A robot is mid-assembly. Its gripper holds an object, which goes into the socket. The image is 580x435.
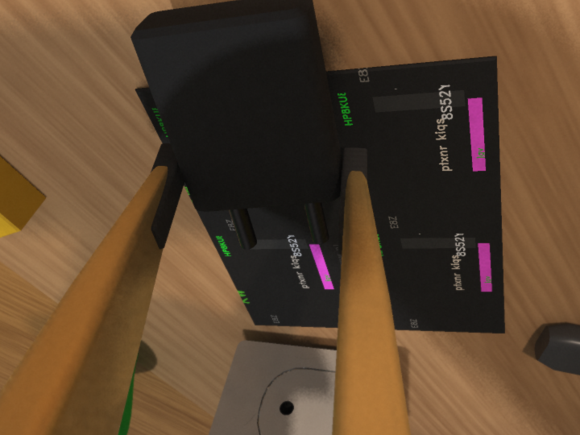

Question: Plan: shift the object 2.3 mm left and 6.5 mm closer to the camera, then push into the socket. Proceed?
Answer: No. Swing the object's tail end 3° right and 8° closer to the camera, pivoting on its tip. Turn it 6° clockwise, as seen from its tail end. Then make that move, and push it straight in.
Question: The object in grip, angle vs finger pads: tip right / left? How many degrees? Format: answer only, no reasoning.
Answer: 9° right
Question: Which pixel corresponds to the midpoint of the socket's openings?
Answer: (313, 411)
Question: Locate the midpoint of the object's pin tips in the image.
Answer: (284, 242)
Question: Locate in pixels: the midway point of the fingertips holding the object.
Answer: (264, 156)
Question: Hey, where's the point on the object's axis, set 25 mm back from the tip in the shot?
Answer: (262, 162)
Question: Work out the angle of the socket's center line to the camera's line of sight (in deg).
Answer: 26
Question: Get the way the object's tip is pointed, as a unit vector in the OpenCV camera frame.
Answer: [0.16, 0.83, 0.53]
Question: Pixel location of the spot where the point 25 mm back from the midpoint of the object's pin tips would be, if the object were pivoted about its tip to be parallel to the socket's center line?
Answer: (269, 170)
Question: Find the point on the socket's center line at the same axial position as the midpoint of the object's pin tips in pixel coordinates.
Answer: (280, 263)
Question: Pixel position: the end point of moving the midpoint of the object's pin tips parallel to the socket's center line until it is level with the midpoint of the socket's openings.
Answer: (316, 391)
